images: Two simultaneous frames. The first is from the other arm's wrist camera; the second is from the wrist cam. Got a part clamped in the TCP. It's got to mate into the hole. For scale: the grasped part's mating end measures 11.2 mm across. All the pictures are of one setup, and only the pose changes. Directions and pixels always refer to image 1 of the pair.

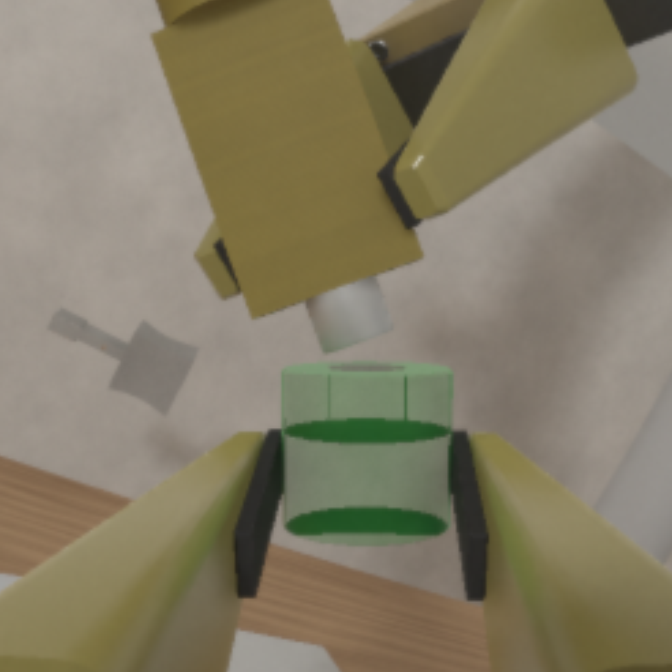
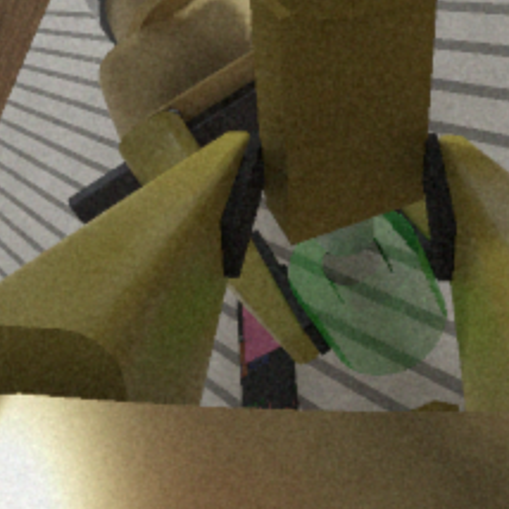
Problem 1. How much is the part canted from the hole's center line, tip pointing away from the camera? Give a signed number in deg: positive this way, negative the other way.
-1
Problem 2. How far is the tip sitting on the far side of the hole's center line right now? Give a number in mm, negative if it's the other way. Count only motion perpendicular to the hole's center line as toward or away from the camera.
-2.2
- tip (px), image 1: [359, 341]
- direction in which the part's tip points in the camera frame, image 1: [0.34, 0.93, 0.14]

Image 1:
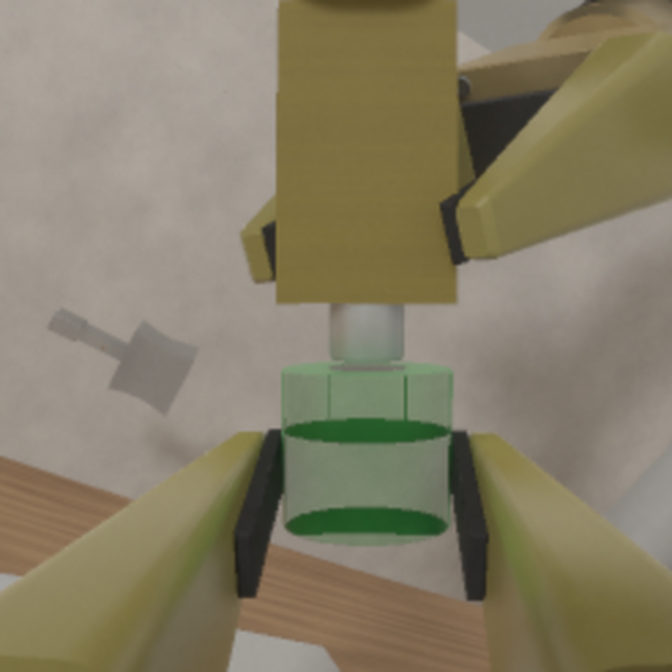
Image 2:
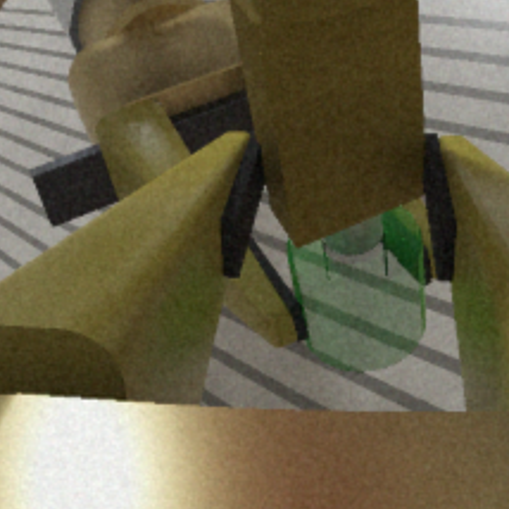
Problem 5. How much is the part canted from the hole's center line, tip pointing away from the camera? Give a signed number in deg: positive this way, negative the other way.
0
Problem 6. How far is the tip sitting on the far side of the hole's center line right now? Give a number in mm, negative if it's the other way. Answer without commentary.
-0.2
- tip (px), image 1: [366, 358]
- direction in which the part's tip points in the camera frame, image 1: [-0.01, 0.99, 0.16]

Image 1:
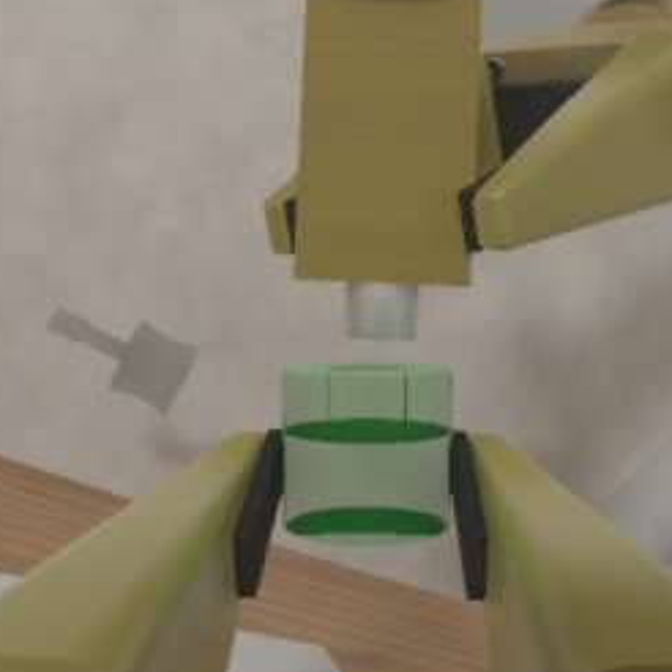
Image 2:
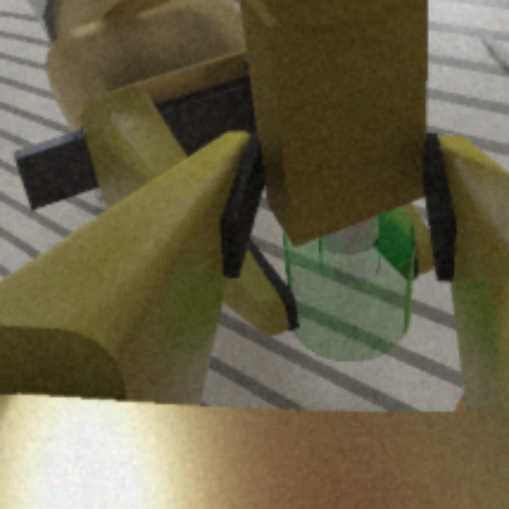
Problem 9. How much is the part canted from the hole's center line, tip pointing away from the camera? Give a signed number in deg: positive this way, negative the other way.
0
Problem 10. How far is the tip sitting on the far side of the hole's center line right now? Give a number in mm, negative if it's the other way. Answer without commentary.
3.6
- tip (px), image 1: [380, 337]
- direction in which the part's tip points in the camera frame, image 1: [-0.04, 0.99, 0.16]

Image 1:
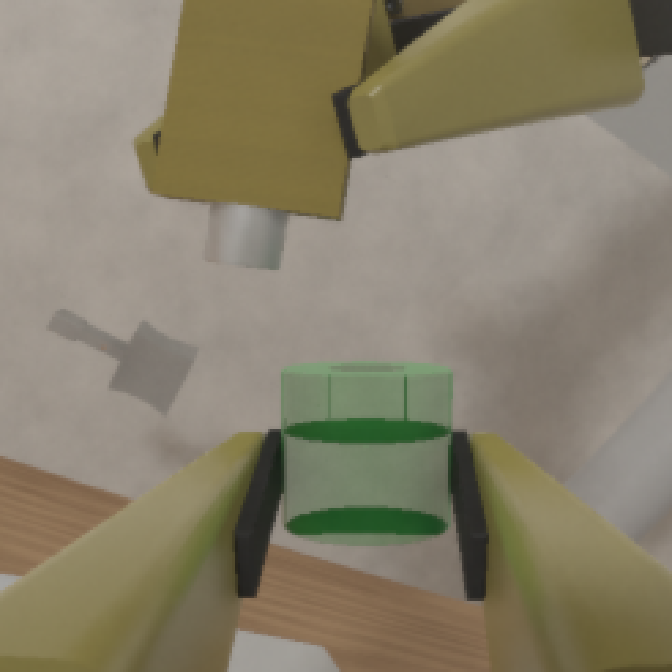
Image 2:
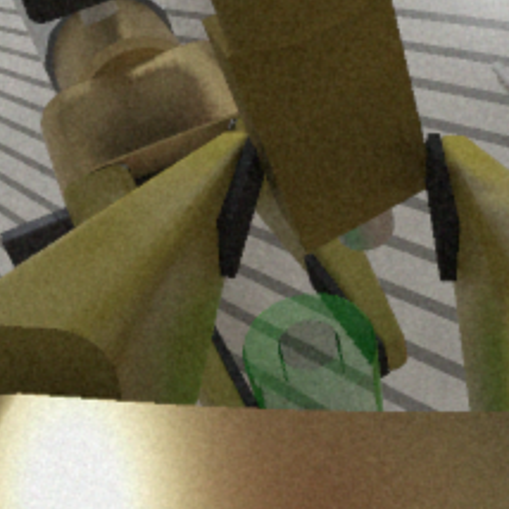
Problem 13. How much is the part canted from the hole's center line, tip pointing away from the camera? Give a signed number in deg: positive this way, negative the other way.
1
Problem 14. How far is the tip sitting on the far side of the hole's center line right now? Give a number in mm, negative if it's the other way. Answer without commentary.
-6.3
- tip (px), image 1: [241, 265]
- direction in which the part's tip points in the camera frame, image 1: [-0.15, 0.97, 0.17]

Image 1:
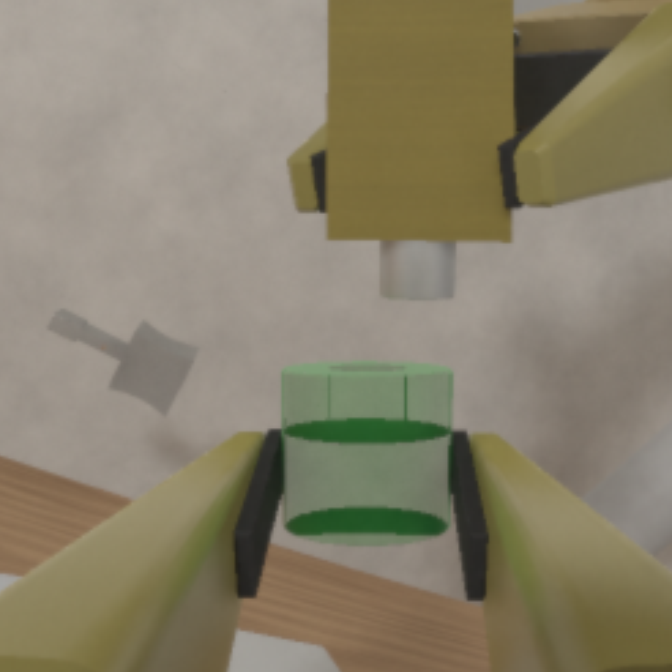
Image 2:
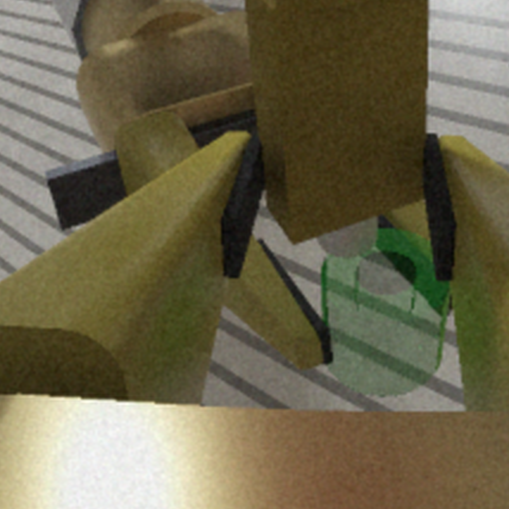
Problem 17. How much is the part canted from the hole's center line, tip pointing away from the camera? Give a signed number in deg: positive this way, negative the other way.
4
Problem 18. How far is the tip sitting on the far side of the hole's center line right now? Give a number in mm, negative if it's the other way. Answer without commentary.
-2.3
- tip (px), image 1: [417, 296]
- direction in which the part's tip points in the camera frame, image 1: [-0.01, 0.97, 0.23]

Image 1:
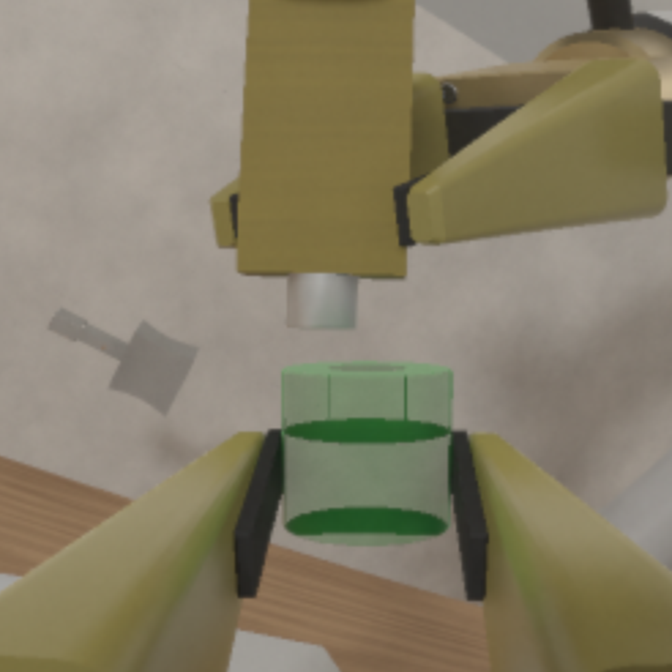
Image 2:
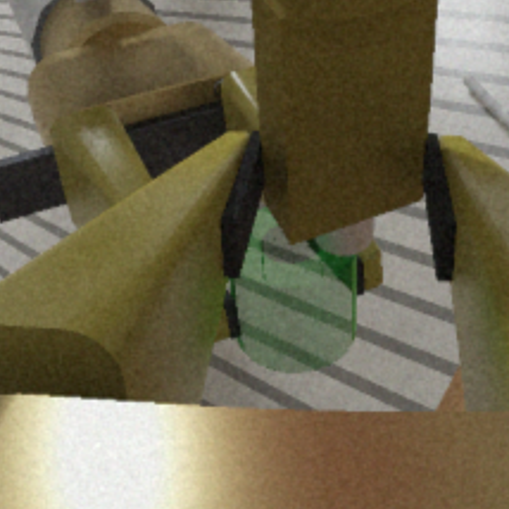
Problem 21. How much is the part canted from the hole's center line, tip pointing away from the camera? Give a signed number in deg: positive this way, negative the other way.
-4
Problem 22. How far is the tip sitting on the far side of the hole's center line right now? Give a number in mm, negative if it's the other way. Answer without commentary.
8.4
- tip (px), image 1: [321, 328]
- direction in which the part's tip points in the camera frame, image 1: [-0.03, 0.99, 0.10]
